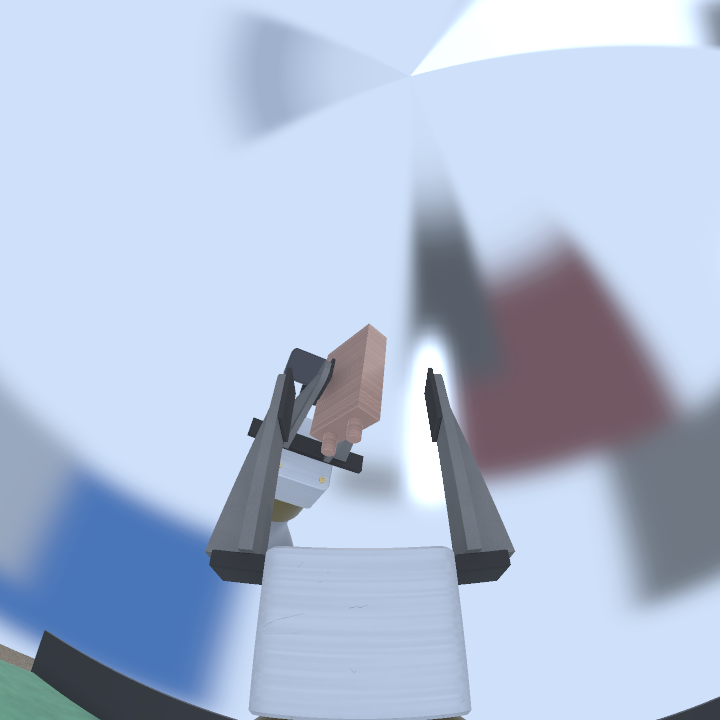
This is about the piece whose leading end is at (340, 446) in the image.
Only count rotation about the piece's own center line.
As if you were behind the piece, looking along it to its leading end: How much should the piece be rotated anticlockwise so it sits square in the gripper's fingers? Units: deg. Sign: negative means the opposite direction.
-19
